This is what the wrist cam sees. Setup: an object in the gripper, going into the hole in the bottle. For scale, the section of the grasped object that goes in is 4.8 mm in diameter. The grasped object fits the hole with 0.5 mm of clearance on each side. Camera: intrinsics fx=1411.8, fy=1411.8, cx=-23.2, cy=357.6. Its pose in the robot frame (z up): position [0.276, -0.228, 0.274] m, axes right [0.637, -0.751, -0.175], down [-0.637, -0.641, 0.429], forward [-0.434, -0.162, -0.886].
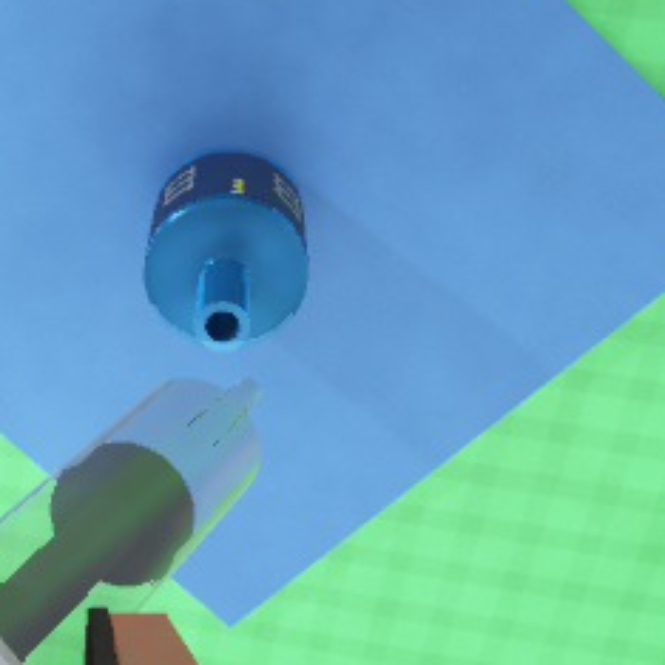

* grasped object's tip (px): (247, 389)
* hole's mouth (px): (222, 326)
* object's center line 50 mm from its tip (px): (105, 530)
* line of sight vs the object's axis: 28.6°
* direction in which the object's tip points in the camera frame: [0.50, -0.32, 0.81]
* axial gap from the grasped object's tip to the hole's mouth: 24.6 mm
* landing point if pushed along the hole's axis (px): (248, 322)
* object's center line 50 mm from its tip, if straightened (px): (245, 580)
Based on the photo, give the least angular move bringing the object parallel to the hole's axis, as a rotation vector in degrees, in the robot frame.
[18, 10, 0]
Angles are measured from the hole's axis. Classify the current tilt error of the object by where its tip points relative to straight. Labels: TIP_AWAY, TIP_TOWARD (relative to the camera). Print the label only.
TIP_AWAY
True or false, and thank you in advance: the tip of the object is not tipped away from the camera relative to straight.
False
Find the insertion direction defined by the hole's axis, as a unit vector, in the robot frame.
[0.00, 0.00, -1.00]
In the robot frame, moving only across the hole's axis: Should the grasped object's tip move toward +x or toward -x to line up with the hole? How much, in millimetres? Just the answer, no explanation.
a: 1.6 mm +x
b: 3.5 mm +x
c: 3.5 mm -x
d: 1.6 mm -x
c
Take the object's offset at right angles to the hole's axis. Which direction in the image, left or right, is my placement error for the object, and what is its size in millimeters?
Right, 4.2 mm
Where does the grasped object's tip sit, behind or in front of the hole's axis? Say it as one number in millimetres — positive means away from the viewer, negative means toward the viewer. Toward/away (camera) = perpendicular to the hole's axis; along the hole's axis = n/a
-0.8
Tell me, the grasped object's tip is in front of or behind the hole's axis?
in front
